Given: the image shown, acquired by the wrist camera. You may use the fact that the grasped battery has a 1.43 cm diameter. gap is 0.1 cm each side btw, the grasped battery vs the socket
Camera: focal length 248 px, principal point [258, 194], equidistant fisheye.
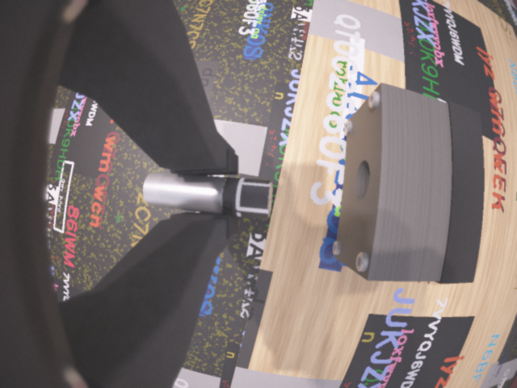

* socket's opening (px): [362, 179]
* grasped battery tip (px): [270, 199]
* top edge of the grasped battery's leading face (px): [272, 180]
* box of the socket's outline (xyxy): [355, 160, 369, 199]
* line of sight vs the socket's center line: 69°
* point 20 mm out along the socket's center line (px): [315, 173]
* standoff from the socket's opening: 36.3 mm
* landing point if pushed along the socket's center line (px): [363, 211]
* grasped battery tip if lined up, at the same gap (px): [274, 167]

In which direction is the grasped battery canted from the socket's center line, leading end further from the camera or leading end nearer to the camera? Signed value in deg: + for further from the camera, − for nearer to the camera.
-5

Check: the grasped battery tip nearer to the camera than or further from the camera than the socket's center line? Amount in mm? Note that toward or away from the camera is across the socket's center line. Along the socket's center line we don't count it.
6.4 mm nearer

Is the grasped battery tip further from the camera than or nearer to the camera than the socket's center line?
nearer
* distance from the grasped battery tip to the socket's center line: 13.9 mm
